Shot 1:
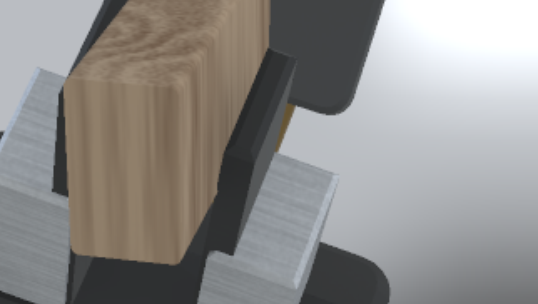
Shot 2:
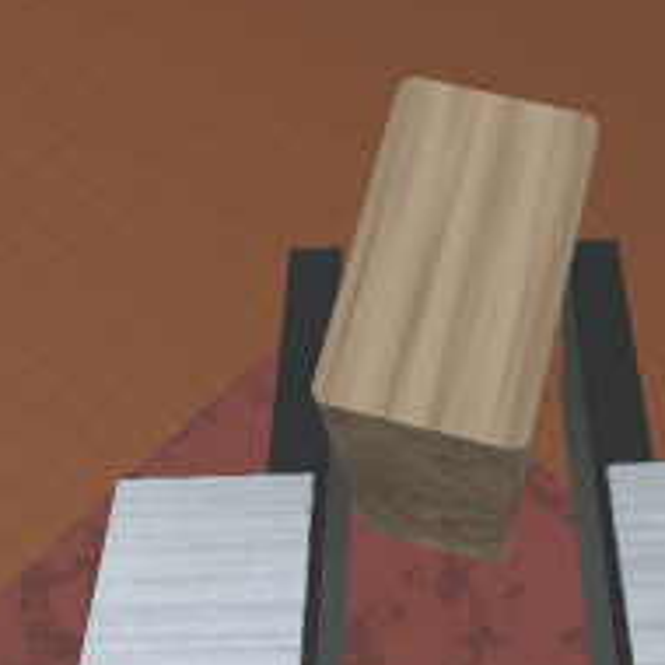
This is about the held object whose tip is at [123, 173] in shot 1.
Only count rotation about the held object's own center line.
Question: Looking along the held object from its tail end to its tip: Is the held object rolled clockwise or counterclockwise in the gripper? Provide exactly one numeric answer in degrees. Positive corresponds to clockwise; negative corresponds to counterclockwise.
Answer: 15

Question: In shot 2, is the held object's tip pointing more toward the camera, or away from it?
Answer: away

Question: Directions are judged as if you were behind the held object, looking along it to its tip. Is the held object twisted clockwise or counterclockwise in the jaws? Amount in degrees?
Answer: clockwise, 15 degrees
